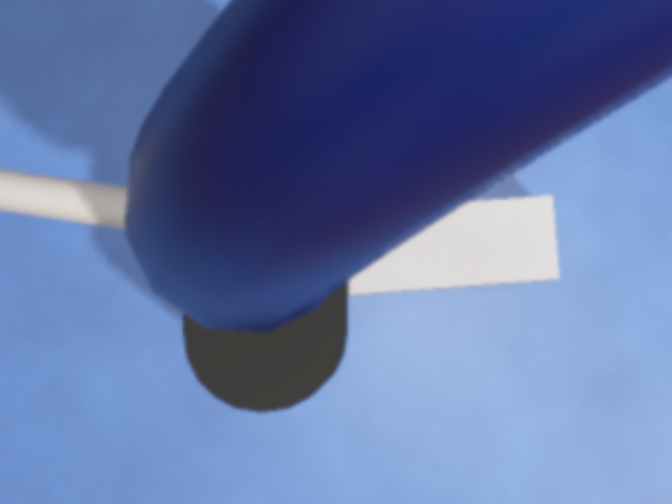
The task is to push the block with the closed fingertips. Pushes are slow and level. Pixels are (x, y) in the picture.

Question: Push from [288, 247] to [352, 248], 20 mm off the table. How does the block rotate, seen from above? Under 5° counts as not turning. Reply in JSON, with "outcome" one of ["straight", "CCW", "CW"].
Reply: {"outcome": "straight"}
